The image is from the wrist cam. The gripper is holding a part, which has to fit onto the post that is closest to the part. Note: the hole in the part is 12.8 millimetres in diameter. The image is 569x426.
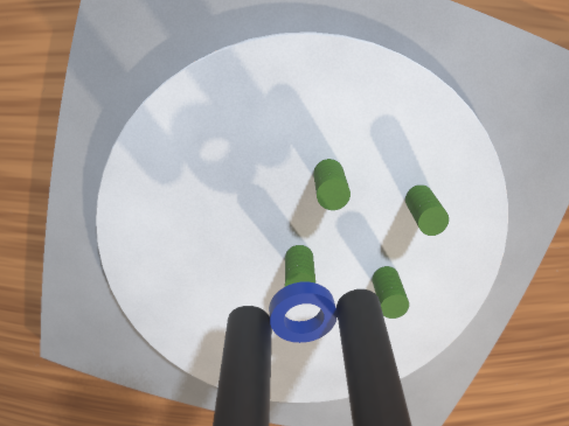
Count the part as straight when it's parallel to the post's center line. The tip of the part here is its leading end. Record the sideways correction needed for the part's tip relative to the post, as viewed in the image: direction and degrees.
Right, 6°
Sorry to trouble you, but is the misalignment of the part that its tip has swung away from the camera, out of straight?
No
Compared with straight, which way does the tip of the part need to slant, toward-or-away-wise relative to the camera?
Away from the camera
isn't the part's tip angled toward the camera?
yes
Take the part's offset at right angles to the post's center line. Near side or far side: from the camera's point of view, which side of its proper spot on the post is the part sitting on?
Far side
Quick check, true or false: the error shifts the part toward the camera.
False
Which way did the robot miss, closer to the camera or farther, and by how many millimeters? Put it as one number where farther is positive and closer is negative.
+0.8 mm
